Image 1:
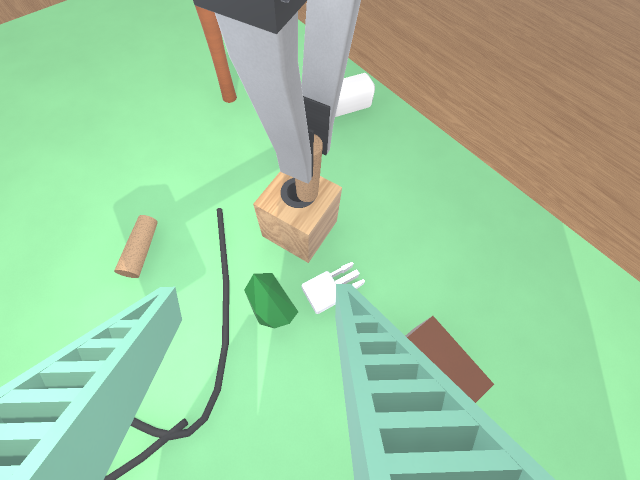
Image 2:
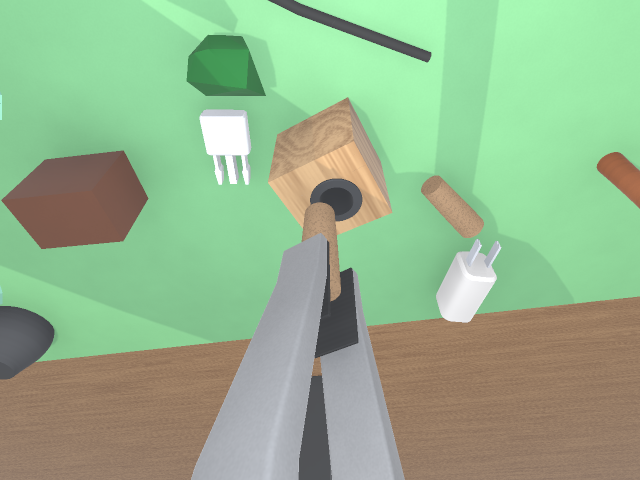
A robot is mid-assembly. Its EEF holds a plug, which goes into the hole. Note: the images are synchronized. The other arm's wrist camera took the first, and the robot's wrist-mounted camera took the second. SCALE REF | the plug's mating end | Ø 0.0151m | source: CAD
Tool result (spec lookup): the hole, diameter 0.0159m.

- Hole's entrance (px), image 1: [298, 191]
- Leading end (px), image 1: [307, 193]
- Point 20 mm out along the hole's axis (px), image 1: [297, 172]
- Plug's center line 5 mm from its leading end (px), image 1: [307, 188]
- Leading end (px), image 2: [319, 214]
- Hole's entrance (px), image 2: [336, 201]
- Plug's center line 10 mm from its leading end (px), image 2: [319, 228]
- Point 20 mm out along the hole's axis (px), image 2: [337, 230]
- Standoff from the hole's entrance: 6.5 mm
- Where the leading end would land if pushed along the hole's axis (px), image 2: [319, 205]
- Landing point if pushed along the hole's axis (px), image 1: [307, 198]
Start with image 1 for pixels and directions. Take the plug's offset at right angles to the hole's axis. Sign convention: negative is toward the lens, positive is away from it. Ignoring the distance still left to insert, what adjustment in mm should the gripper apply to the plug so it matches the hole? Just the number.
5.6
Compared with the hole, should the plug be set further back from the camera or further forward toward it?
Further back
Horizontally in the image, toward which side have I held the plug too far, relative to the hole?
The right.
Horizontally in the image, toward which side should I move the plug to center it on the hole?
The left.
